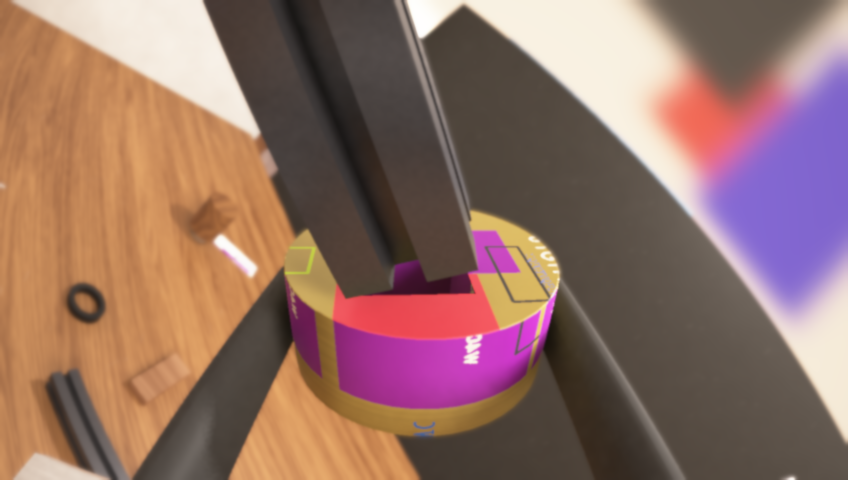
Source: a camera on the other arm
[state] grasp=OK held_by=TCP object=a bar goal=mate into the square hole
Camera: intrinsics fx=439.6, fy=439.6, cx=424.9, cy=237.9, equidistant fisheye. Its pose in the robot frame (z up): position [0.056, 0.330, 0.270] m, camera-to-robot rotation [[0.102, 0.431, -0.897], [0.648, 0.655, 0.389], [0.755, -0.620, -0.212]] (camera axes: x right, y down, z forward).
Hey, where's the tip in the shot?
(412, 244)
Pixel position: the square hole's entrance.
(407, 263)
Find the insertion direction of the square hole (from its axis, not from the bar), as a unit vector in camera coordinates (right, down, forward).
[-0.05, 0.90, 0.43]
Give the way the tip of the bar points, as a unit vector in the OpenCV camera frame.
[0.29, 0.79, 0.55]
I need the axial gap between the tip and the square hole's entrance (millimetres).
6.3
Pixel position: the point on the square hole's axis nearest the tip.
(408, 231)
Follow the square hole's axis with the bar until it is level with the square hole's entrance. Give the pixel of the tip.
(410, 278)
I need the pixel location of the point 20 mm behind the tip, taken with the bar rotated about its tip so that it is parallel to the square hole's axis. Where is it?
(417, 119)
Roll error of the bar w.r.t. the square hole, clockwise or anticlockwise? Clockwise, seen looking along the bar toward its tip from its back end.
clockwise
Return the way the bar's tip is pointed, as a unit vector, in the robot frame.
[-0.12, 0.91, -0.39]
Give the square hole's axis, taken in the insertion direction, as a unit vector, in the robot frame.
[0.00, 0.73, -0.69]
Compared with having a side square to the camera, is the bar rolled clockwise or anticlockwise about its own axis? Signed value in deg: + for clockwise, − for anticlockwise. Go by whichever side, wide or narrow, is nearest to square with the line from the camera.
14
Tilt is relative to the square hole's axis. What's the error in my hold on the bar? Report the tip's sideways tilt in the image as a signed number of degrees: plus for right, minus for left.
20°
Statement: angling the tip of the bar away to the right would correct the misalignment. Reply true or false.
false
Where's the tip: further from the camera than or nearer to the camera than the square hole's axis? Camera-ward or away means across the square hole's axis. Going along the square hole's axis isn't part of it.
nearer
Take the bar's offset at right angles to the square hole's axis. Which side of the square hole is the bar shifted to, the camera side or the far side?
The camera side, 5.0 mm.
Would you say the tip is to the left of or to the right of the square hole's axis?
right
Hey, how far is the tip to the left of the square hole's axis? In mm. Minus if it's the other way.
-0.6
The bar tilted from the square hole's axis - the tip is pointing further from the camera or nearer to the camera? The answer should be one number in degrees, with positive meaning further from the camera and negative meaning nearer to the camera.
9
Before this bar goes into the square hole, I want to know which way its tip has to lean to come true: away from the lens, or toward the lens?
Toward the lens
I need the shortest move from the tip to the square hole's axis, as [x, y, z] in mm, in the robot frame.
[-5.1, -0.1, -0.1]
